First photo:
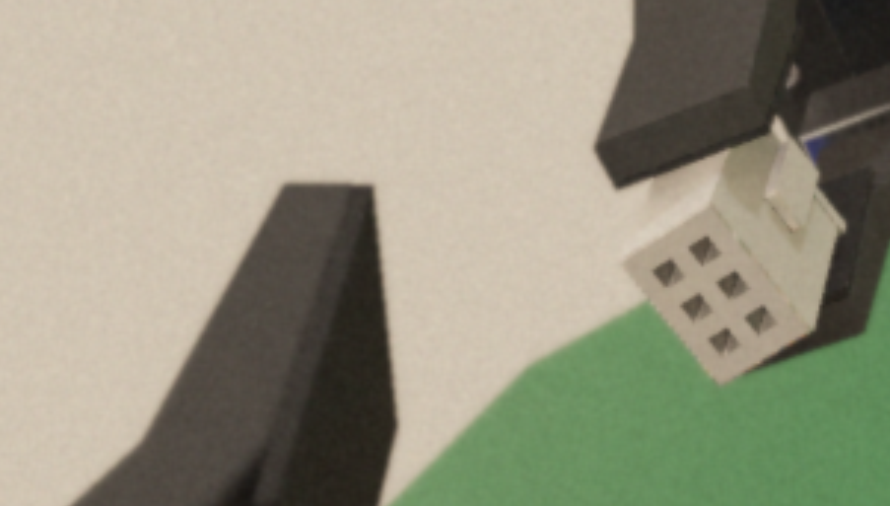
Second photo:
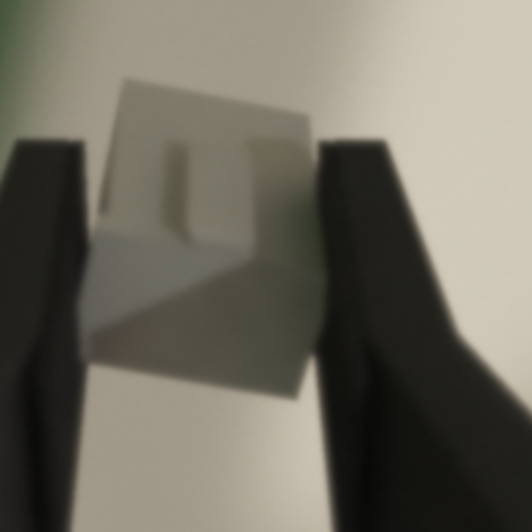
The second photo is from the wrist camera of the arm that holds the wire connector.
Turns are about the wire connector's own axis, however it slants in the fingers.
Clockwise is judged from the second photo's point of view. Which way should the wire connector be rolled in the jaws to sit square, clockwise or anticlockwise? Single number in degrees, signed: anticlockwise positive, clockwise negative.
+12.3

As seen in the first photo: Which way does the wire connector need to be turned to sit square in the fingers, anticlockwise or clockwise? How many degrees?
Clockwise, 12.3°

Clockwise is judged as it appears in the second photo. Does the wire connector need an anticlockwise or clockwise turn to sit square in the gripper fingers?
Anticlockwise

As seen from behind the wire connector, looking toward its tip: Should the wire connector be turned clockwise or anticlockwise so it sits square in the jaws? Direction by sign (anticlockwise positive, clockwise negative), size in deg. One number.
+12.3
